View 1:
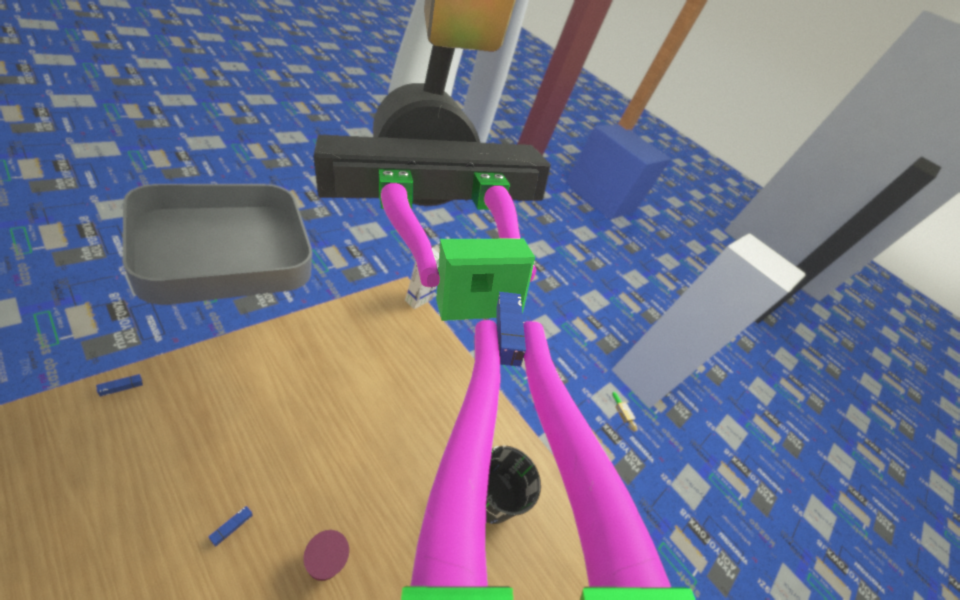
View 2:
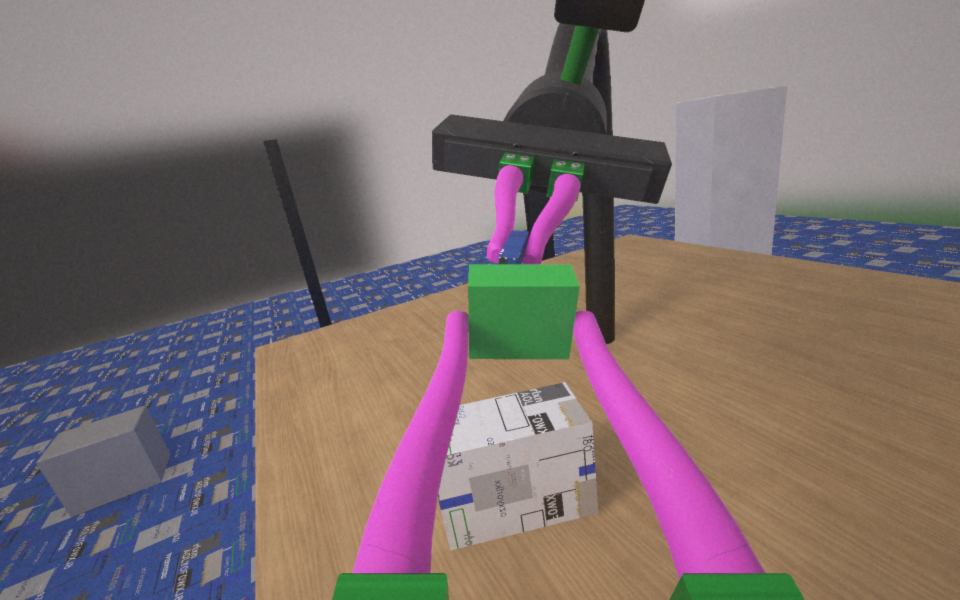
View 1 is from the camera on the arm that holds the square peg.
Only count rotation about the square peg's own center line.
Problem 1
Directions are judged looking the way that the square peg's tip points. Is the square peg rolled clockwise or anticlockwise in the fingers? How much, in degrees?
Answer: clockwise, 5.9 degrees
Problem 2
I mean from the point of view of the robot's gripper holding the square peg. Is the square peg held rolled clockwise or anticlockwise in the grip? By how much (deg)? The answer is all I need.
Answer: clockwise, 5.9 degrees
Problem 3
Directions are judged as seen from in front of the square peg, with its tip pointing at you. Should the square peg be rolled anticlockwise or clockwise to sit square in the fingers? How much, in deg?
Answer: clockwise, 5.9 degrees
